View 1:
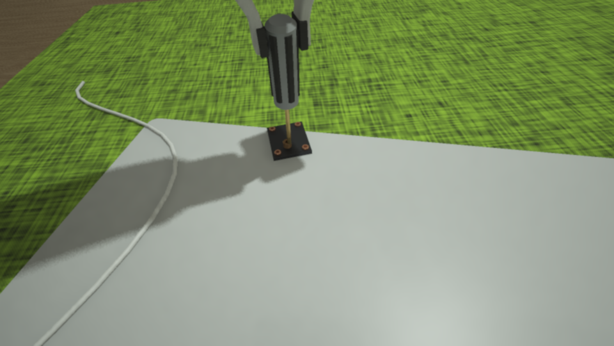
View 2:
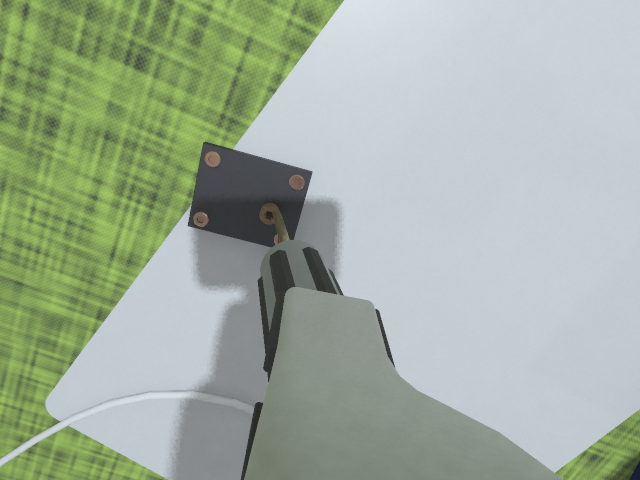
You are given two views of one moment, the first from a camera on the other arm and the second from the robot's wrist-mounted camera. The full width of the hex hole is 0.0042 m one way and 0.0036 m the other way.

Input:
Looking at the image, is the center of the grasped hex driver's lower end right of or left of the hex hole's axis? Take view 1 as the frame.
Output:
right

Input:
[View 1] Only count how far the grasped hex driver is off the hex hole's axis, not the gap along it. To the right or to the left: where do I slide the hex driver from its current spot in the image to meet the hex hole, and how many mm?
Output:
To the left, 2.1 mm

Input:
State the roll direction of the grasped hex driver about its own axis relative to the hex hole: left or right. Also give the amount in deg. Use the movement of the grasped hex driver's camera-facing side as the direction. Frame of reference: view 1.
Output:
Hard to tell from this view: probably between 8° left and 20° right. A closer look or another angle would help.

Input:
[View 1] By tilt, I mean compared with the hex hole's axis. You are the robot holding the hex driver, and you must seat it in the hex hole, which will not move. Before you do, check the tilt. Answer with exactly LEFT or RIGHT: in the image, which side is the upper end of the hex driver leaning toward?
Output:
RIGHT

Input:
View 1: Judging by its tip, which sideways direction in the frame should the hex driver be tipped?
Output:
Right

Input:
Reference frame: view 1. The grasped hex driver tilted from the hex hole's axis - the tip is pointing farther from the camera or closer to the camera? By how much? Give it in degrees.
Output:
farther, 10°

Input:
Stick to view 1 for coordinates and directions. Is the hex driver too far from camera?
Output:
No

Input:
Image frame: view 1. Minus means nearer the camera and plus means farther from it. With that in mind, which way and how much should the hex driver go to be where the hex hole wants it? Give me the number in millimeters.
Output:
+2.9 mm
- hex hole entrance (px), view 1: (287, 141)
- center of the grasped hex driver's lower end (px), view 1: (289, 142)
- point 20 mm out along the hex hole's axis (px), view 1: (284, 125)
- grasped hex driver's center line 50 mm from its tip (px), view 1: (286, 105)
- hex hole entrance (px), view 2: (268, 215)
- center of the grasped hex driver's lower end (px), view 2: (276, 213)
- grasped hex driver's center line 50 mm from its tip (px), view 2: (290, 263)
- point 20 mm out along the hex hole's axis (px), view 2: (264, 230)
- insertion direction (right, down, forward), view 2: [-0.01, -0.34, 0.94]
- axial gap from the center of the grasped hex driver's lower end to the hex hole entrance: 0.0004 m
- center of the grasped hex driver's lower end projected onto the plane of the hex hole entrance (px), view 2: (276, 213)
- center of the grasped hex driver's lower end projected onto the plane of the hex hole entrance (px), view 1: (289, 143)

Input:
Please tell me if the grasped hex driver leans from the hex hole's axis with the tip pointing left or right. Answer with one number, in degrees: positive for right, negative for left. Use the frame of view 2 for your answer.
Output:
-10

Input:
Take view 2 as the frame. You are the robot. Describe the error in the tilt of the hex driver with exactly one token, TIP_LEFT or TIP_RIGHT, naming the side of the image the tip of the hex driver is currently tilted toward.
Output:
TIP_LEFT

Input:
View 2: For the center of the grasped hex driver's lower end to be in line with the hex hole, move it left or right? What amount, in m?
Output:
left, 0.0030 m
